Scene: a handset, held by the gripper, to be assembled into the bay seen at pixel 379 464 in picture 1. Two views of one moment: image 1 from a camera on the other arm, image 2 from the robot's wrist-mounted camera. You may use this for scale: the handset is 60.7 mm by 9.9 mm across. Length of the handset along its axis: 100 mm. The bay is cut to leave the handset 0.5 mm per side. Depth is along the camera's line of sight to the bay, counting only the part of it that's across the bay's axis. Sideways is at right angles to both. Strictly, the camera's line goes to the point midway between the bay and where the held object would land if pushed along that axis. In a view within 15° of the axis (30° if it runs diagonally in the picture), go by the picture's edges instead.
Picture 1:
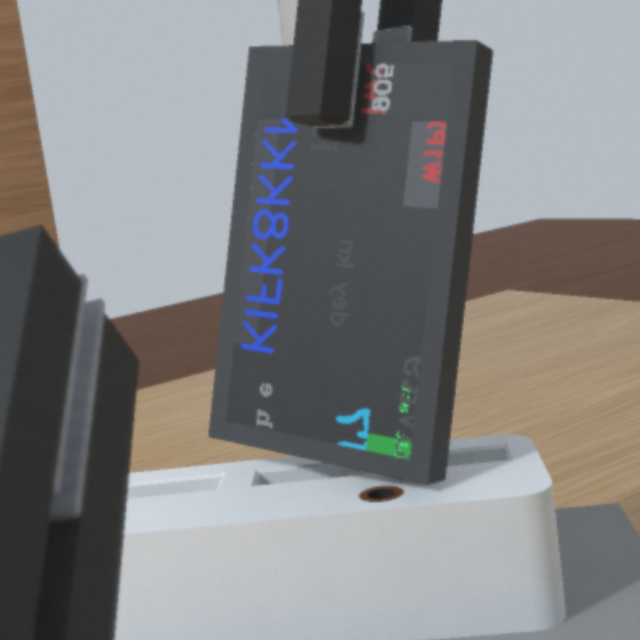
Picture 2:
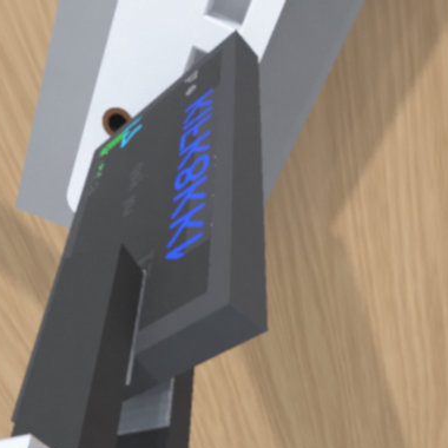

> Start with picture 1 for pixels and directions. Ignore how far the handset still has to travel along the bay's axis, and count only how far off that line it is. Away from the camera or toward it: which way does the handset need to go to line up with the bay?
away
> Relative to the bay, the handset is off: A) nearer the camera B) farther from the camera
A
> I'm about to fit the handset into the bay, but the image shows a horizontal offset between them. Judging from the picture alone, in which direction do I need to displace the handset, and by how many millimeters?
Right, 14.0 mm.
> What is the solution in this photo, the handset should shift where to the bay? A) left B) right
B
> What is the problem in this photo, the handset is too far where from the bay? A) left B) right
A
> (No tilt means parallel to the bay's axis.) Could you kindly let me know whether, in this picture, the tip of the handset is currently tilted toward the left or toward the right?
The tip is tilted toward the left.
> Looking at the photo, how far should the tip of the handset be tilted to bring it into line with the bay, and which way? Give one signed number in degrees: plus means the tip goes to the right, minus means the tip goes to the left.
14°
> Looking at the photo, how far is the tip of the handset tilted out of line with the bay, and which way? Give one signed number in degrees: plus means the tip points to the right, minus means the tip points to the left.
-14°
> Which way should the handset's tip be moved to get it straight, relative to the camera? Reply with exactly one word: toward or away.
away
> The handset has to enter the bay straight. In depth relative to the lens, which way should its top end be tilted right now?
Toward the lens
